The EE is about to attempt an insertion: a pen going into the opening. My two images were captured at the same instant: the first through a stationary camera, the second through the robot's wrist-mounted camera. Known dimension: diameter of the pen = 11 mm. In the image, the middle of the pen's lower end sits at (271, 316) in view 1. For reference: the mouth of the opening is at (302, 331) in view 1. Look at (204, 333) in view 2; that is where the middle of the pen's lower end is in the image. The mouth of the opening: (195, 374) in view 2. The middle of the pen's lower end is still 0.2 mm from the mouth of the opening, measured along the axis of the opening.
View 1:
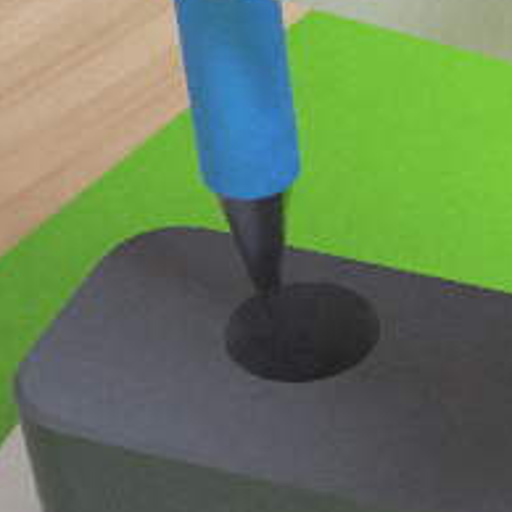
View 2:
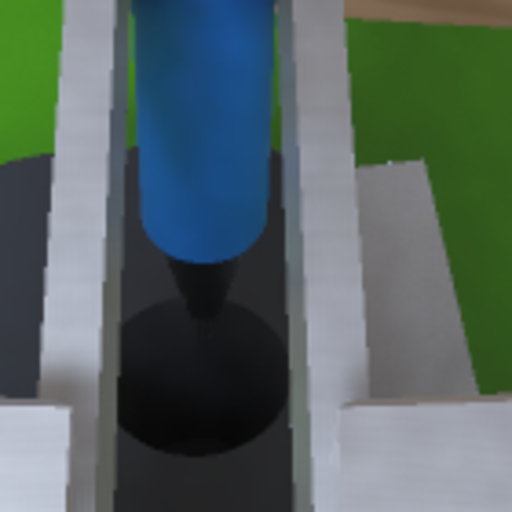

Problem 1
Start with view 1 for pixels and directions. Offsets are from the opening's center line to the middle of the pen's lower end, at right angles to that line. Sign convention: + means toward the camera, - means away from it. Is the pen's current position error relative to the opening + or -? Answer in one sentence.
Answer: The error is -.
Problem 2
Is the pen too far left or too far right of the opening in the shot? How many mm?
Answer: Left, 3.2 mm
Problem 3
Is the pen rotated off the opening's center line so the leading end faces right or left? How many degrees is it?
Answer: 0°
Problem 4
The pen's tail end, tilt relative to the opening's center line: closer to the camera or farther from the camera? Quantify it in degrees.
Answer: 1° farther
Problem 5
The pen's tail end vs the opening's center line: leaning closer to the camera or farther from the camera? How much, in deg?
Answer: 1° farther
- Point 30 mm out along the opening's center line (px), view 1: (272, 119)
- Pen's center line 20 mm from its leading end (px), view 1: (252, 176)
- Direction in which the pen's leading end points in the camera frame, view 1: [-0.04, 0.72, 0.69]
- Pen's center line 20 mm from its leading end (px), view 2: (204, 217)
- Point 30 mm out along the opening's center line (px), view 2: (189, 194)
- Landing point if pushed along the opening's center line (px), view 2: (204, 334)
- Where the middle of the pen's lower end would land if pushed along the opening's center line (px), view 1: (271, 317)
